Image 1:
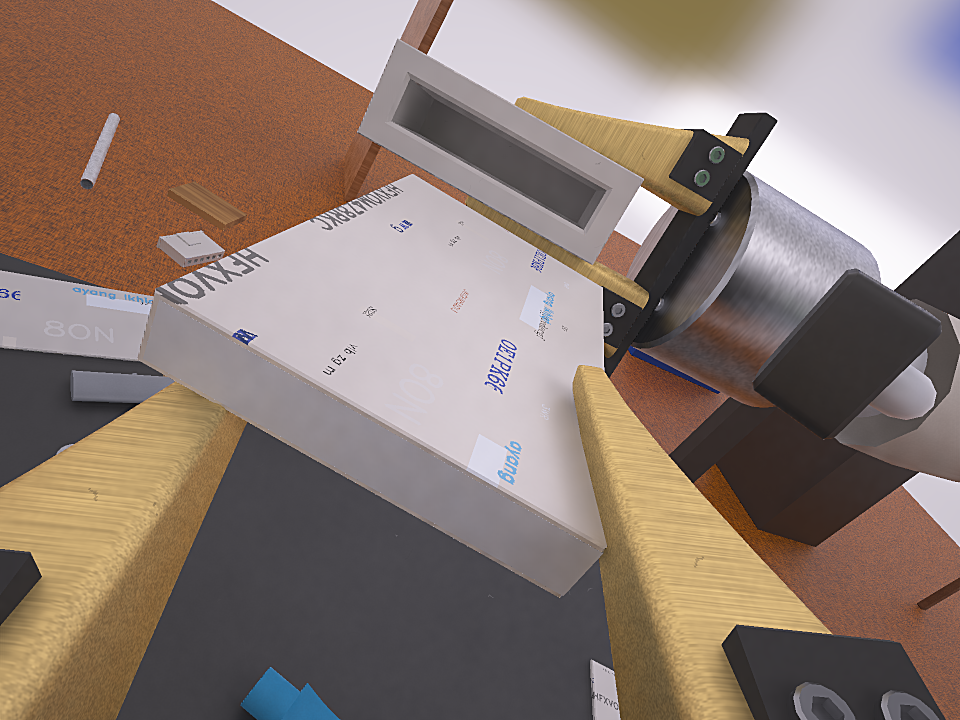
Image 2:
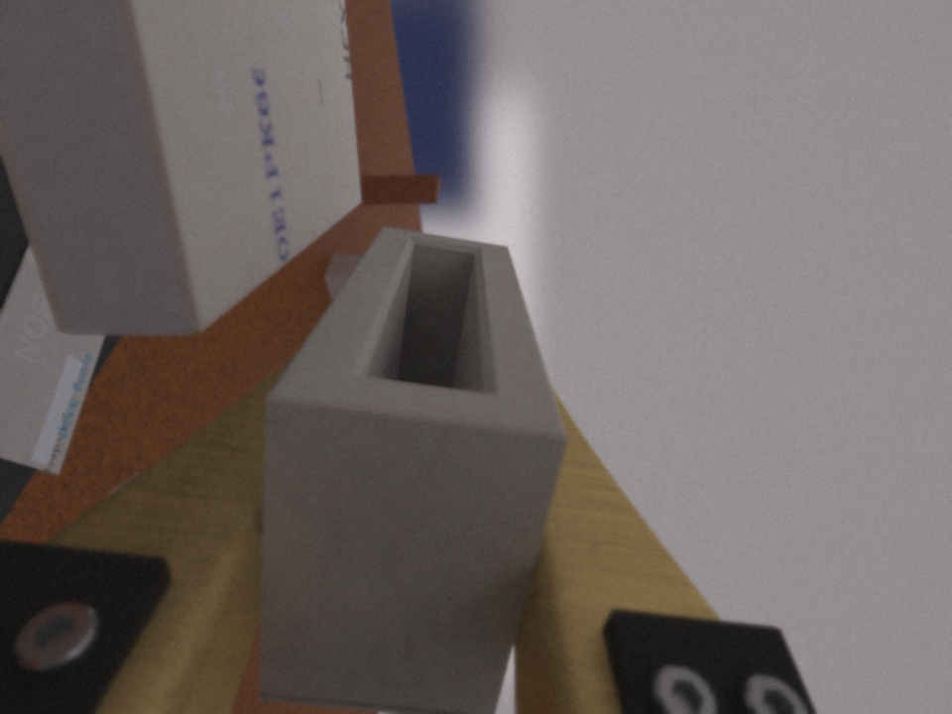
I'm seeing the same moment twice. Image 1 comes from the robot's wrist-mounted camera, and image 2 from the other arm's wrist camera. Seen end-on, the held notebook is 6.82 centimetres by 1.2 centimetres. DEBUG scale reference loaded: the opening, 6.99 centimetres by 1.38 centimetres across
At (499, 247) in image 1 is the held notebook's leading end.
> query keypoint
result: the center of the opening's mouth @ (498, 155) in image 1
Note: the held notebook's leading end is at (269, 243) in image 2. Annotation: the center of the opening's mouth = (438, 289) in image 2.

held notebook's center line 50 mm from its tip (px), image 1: (466, 298)
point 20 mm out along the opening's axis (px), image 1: (492, 151)
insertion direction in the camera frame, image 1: [0.12, -0.28, 0.95]
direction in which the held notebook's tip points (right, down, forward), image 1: [0.19, -0.41, 0.89]
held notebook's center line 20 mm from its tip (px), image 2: (245, 82)
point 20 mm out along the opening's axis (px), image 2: (456, 165)
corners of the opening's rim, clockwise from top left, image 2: (414, 238), (475, 248), (486, 388), (363, 371)
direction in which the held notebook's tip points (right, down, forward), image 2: [0.01, 0.92, 0.40]
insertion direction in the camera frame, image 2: [-0.16, 0.91, 0.39]
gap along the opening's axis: 7.2 mm
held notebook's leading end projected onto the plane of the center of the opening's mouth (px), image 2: (268, 292)
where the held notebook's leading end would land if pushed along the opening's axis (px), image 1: (501, 245)
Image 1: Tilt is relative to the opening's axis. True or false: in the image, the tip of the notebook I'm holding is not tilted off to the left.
True
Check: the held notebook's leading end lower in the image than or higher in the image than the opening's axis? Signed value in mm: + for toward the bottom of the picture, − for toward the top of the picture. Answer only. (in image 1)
+27.7
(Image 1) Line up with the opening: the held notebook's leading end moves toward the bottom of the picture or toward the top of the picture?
up
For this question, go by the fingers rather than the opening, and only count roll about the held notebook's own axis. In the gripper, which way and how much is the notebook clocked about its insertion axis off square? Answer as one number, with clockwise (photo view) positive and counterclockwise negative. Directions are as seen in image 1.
19.5°
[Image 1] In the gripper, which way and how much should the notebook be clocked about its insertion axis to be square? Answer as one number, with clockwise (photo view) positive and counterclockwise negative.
-19.5°
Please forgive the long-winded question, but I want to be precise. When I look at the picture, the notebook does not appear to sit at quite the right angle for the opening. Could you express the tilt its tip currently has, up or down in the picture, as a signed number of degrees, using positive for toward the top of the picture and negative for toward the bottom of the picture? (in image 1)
+8.6°
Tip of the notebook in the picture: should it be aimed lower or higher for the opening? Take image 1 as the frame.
lower
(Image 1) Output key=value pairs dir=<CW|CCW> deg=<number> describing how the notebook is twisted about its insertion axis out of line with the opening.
dir=CW deg=1.6
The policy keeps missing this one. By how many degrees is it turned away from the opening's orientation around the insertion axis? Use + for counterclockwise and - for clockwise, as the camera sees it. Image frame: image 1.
-1.6°
